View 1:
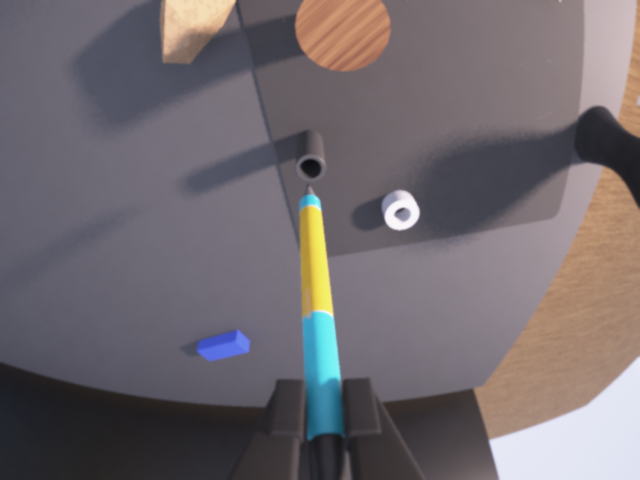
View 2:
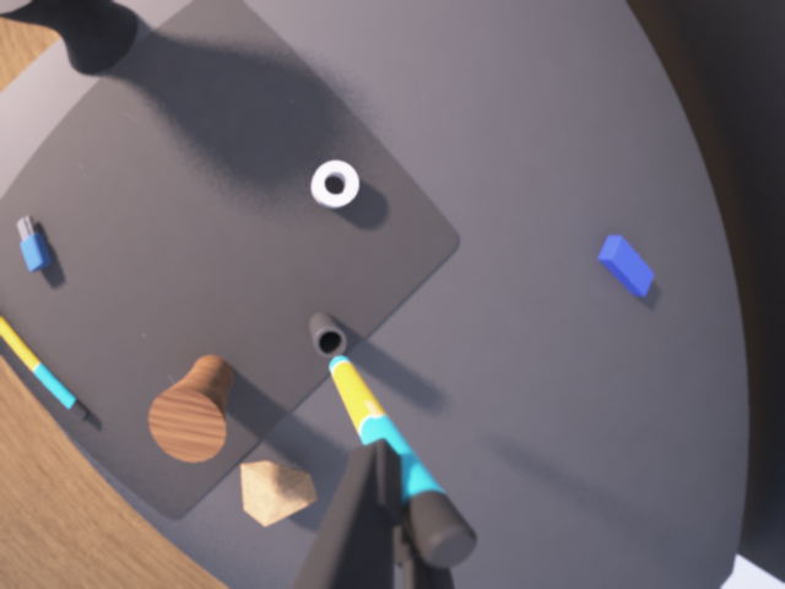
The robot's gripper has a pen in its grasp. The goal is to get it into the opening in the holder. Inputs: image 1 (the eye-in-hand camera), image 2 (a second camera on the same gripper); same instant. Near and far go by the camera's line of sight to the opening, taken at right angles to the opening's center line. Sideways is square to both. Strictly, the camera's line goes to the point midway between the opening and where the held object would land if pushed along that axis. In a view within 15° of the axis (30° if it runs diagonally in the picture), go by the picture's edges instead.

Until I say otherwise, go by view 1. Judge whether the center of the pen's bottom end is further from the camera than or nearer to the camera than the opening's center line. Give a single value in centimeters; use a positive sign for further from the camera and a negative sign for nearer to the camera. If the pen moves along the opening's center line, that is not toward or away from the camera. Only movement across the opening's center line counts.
-0.11

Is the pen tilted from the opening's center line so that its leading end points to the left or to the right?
Left

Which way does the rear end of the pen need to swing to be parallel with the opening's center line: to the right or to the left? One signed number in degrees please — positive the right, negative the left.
-2

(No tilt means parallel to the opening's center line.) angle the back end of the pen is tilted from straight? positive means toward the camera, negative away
-2°

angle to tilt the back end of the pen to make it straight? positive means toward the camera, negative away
+2°

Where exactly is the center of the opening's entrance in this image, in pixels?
(310, 168)

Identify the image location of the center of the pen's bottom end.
(308, 184)

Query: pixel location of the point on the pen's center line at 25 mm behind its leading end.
(310, 210)

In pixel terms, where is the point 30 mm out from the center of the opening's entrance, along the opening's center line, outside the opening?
(310, 193)

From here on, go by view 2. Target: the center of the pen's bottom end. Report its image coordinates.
(335, 357)

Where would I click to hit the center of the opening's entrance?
(330, 342)

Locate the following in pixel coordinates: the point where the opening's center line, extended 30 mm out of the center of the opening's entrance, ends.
(338, 358)

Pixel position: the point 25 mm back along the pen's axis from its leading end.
(343, 370)

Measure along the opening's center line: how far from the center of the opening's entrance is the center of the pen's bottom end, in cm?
2.16 cm

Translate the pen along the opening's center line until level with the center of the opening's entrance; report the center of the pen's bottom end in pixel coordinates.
(330, 345)

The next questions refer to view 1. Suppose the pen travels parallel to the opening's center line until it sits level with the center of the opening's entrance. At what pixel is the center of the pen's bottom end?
(308, 167)

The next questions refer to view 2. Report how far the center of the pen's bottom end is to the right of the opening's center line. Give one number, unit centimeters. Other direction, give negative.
-0.08

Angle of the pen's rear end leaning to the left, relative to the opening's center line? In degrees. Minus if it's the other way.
-1
